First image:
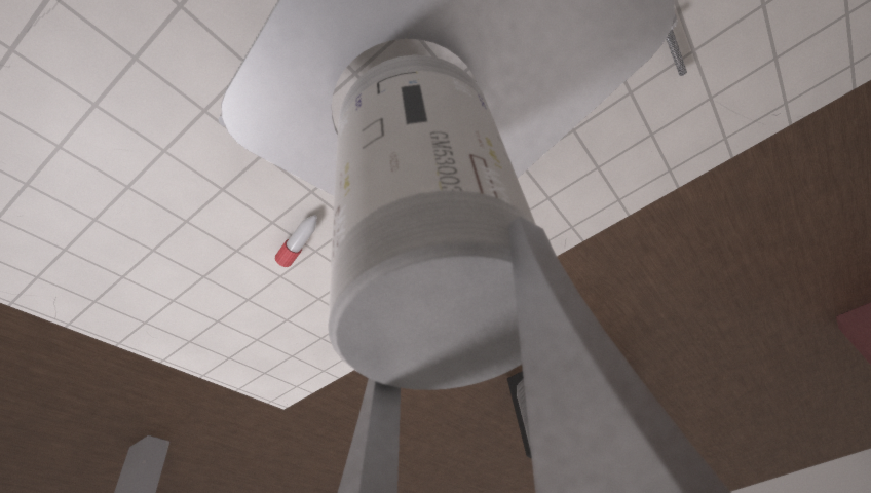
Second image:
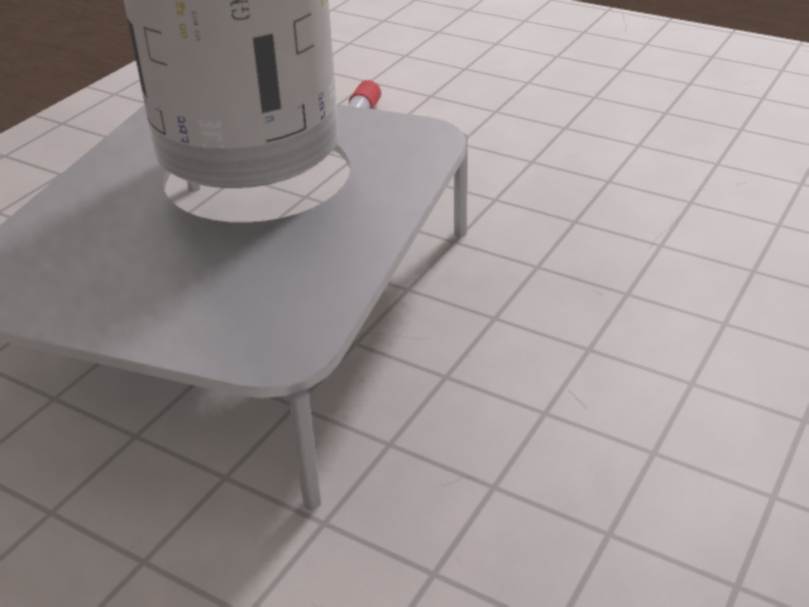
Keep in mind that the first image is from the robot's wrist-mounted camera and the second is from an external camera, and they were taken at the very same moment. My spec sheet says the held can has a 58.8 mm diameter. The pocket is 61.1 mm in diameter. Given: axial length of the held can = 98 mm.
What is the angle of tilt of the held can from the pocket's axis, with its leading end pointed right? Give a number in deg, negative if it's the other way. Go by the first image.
0
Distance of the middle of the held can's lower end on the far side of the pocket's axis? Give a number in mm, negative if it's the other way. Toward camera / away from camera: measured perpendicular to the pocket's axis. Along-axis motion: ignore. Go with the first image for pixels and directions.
-0.1
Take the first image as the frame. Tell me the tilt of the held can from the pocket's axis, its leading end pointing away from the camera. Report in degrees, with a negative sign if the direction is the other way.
0
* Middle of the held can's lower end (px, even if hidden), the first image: (414, 127)
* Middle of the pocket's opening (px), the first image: (407, 114)
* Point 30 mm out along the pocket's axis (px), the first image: (413, 156)
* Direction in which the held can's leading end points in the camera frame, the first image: [-0.12, -0.70, 0.71]
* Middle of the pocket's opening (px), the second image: (257, 171)
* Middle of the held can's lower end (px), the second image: (247, 144)
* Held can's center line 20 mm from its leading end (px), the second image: (239, 86)
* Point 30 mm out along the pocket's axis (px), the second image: (246, 87)
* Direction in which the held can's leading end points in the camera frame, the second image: [0.03, 0.79, 0.61]
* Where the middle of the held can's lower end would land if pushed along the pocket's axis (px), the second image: (251, 173)
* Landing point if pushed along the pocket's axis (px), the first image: (412, 113)
